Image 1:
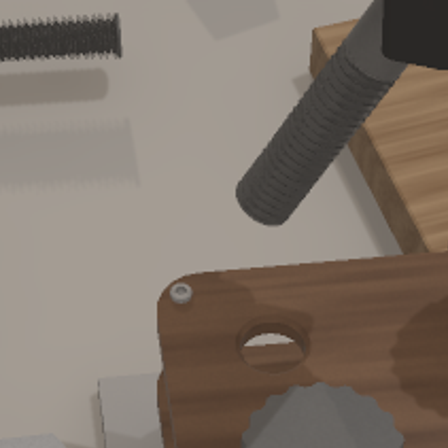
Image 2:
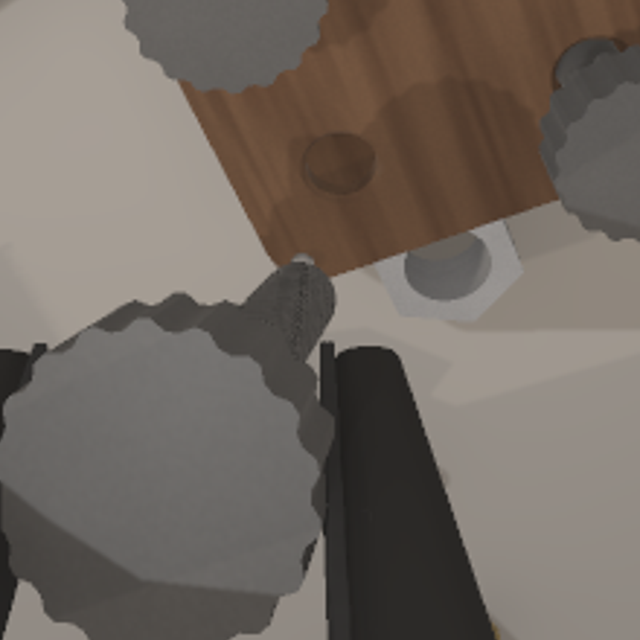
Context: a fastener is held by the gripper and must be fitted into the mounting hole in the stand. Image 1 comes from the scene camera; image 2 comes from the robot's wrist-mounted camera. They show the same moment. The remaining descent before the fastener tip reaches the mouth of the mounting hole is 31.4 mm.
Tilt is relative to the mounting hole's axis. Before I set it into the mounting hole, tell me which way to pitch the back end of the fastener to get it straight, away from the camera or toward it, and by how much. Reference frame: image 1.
Toward the camera by 5°
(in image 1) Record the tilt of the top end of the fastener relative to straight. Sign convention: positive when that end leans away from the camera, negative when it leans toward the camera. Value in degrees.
5°
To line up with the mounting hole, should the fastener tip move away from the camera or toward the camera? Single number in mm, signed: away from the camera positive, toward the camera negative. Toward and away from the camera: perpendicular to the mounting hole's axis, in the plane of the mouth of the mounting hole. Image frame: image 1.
-8.9
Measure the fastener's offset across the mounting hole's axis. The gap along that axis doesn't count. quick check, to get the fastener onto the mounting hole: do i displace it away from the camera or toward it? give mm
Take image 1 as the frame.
toward the camera, 8.9 mm
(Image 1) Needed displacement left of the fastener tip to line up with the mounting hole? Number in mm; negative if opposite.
-4.4
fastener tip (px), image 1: [261, 203]
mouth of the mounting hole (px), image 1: [273, 344]
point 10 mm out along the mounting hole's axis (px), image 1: [275, 312]
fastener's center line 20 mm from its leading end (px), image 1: [314, 133]
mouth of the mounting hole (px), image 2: [341, 167]
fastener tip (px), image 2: [300, 297]
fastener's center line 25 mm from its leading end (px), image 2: [271, 335]
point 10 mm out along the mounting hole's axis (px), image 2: [344, 195]
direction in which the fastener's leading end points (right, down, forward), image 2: [0.17, -0.03, 0.99]
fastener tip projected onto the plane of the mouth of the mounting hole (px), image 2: [299, 195]
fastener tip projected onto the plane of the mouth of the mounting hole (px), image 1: [254, 308]
